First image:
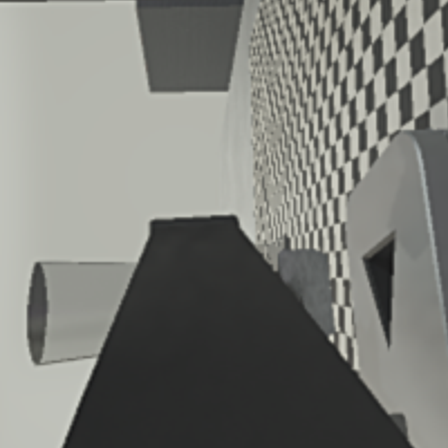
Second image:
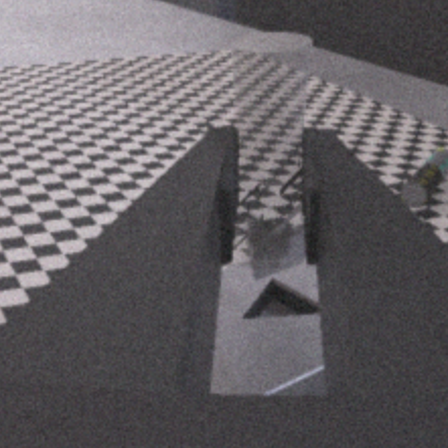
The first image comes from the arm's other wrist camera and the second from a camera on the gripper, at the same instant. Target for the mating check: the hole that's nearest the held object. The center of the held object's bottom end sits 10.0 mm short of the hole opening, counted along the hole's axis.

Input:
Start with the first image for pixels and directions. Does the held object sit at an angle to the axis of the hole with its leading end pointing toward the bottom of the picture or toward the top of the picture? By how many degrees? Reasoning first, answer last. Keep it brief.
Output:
Leading end at (326, 294)
50 mm back along its center line: (70, 310)
If it were straight, that would be at (70, 298)
The difference has a component of 12.1 px toward the bottom of the picture
At about 5.23 px/mm, that's 12.1 / 5.23 = 2.3 mm
Its rear end leans asin(2.3 / 50) = 3° that way, so its leading end points toward the top of the picture
Answer: Up, 3°
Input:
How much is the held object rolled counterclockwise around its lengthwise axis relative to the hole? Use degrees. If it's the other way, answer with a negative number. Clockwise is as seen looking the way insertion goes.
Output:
26
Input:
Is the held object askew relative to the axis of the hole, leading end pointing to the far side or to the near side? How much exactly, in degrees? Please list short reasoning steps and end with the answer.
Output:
If it were straight, the held object would be seen about 78° from end-on
It's seen about 77° from end-on
Its rear end leans 78 - 77 = 1° to the near side, so its leading end points to the far side
Answer: Far side, 1°
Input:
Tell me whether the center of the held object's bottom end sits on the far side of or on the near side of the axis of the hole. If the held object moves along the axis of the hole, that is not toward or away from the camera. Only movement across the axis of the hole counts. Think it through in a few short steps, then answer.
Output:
The first image: leading end at (326, 294), hole at (381, 279)
The second image: leading end at (269, 265), hole at (283, 302)
Let g be the gap along the axis, d the offset away from the first image's camera, and s the offset downward in the first image
s ≈ 2.8 mm
In the first image it looks 10.4 mm out along the axis: 0.96 g + 0.29 d = 10.4
In the second image it looks -3.9 mm across the axis (right is positive): -0.56 d - 0.83 s = -3.9
Solving: g = 10.0 mm, d = 2.8 mm
Answer: Far side
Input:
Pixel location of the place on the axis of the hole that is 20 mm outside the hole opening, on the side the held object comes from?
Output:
(276, 280)
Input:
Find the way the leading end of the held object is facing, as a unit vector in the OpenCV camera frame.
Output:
[1.00, -0.06, 0.01]
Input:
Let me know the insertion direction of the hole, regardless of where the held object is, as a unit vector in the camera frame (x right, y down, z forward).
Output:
[1.00, -0.02, -0.01]
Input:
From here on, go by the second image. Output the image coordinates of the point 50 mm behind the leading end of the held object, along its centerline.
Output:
(271, 68)
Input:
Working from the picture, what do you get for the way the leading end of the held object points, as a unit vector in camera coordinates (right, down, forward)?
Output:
[-0.01, 0.97, 0.24]
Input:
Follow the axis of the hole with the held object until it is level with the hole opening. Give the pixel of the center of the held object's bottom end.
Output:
(267, 300)
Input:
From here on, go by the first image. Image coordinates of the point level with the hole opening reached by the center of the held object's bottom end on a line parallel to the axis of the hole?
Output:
(377, 293)
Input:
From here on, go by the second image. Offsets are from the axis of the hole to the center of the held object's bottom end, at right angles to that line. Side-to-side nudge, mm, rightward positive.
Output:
3.9 mm
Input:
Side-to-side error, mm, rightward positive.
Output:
-3.9 mm
